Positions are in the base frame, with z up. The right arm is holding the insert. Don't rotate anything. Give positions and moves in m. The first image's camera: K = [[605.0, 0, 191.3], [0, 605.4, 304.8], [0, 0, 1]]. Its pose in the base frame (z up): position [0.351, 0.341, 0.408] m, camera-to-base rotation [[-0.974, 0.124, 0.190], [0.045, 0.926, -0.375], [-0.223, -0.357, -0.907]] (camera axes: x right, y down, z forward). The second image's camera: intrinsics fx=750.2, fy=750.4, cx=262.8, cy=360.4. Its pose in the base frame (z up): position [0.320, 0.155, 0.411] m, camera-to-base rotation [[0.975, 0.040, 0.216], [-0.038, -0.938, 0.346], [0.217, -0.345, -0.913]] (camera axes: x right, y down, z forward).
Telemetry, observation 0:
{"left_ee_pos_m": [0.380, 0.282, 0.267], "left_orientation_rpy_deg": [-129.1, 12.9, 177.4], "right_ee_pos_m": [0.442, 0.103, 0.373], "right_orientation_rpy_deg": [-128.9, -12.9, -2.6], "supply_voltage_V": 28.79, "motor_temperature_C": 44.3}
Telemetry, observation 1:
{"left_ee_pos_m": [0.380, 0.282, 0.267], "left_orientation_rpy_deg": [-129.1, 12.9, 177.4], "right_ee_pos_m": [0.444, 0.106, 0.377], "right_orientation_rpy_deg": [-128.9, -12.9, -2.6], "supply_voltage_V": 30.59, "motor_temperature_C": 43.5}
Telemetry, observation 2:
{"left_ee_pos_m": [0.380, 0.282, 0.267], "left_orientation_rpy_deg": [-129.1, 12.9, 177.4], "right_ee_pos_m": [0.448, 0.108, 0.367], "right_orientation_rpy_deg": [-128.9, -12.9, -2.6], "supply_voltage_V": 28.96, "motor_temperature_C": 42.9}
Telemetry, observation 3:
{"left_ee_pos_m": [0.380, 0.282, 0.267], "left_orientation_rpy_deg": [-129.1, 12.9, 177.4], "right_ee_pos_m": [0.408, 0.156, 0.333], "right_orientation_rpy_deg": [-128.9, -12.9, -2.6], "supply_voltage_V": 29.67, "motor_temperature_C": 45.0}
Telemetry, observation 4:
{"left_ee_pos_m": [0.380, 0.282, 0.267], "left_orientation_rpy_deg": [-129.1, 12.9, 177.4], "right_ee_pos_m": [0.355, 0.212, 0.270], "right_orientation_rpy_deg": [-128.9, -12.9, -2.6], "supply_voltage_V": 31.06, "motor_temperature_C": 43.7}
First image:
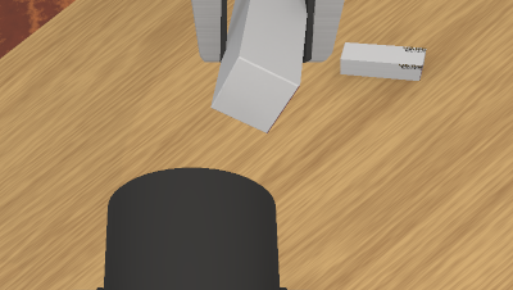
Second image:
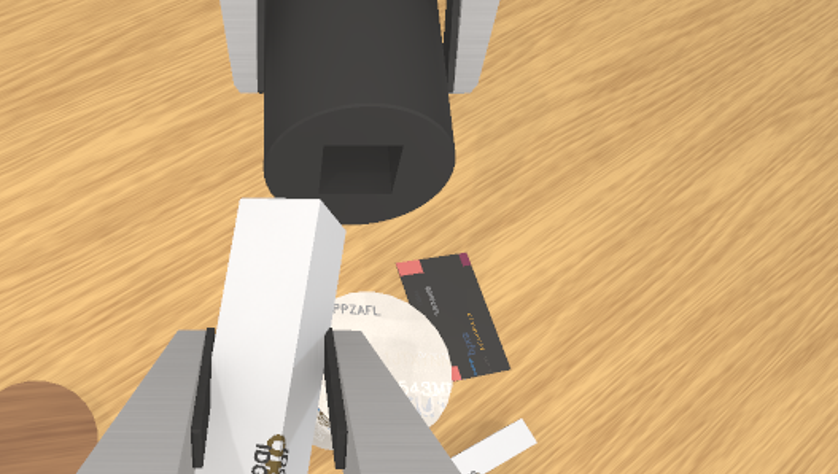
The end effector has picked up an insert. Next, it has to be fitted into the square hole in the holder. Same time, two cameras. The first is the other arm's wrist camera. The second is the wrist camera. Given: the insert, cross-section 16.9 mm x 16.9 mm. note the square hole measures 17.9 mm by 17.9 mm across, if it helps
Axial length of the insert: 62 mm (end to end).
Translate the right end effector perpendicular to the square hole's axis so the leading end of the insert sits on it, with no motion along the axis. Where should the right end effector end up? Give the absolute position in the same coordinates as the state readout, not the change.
[0.374, 0.210, 0.258]
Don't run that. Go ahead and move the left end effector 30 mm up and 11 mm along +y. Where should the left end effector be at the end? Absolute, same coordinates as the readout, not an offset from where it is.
[0.380, 0.293, 0.297]
